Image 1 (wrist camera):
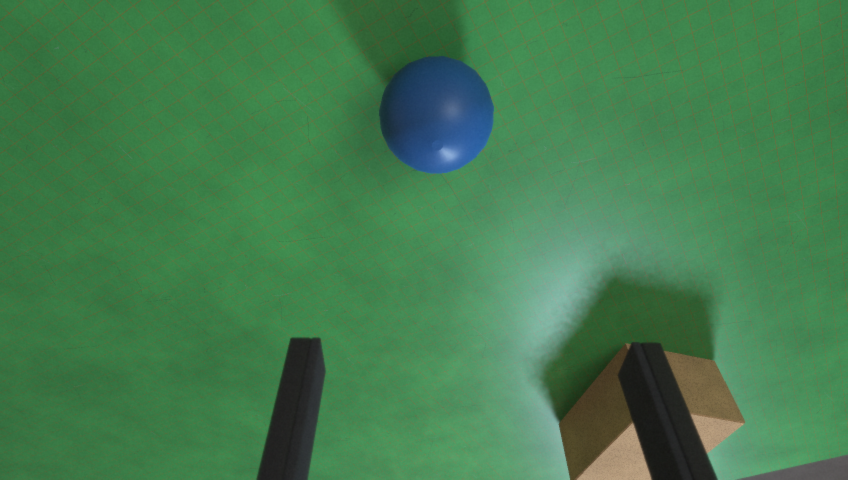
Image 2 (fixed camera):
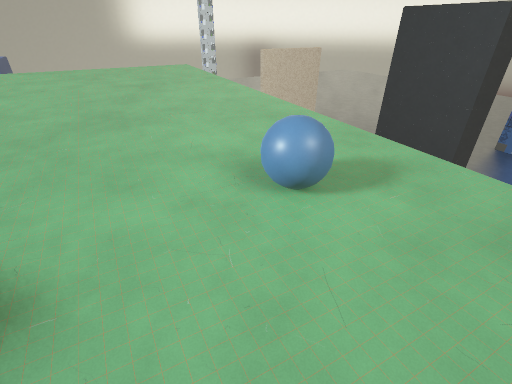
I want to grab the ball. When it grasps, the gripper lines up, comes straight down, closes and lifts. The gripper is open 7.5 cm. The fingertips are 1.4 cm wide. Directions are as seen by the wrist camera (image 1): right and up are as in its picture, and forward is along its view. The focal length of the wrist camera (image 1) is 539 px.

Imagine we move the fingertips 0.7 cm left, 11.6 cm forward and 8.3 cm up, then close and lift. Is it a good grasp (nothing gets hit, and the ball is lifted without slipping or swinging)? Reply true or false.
true
